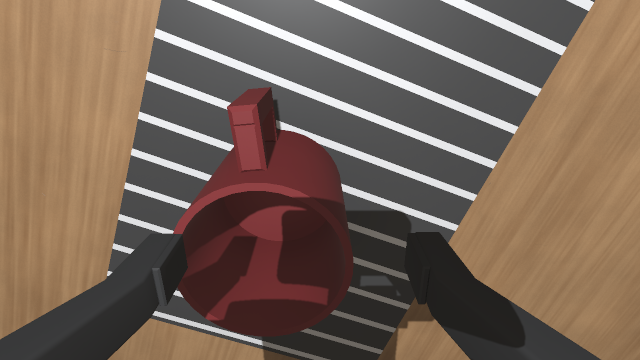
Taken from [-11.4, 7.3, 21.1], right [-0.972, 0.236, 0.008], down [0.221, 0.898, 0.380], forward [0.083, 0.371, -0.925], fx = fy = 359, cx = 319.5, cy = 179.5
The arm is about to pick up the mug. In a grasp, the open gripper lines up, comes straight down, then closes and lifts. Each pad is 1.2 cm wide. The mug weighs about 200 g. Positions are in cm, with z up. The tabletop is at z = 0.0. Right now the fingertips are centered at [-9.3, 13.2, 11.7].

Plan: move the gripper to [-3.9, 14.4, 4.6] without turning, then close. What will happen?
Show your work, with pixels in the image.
Open fingertips: [143, 214] and [274, 214]
Their height above the table: 4.6 cm
Way in: clear.
The fingers overlap it by 3.6 cm from their tips.
Width at the pads: 0.5 cm
Once gripped, the pads press on it about 10° from head-on.
Weight: about 200 g
Center of mass: [272, 205], 3.6 cm horizontally from the middle of where it's gripped
The pads can hold that.
Answer: It's held firmly, and lifts cleanly.

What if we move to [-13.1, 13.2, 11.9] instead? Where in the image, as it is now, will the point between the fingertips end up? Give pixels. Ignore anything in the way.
[420, 228]

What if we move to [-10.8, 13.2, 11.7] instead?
[343, 239]

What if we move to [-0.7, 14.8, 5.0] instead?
[150, 236]

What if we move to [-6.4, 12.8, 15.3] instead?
[154, 357]
